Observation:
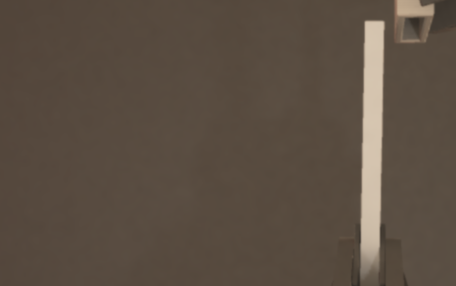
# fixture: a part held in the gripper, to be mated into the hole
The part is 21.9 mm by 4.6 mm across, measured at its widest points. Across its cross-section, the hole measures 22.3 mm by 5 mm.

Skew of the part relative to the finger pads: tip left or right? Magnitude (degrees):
Right, 1°

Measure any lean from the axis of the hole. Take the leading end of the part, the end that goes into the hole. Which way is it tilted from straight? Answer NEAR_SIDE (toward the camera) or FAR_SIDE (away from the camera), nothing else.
NEAR_SIDE

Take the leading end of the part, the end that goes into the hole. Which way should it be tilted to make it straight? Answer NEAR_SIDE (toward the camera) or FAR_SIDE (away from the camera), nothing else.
FAR_SIDE

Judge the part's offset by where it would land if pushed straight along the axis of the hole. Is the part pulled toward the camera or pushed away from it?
pulled

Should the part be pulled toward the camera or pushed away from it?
pushed

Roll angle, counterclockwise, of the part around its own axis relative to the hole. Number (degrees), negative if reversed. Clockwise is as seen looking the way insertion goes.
0
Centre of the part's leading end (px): (375, 31)
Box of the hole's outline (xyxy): [401, 17, 425, 41]
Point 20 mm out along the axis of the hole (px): (412, 104)
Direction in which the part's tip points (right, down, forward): [0.02, -1.00, -0.01]
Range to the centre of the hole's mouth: 14.8 cm
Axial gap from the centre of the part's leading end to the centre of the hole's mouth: 0.6 mm
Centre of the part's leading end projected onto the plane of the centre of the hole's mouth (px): (375, 29)
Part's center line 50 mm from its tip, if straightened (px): (375, 218)
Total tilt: 2°
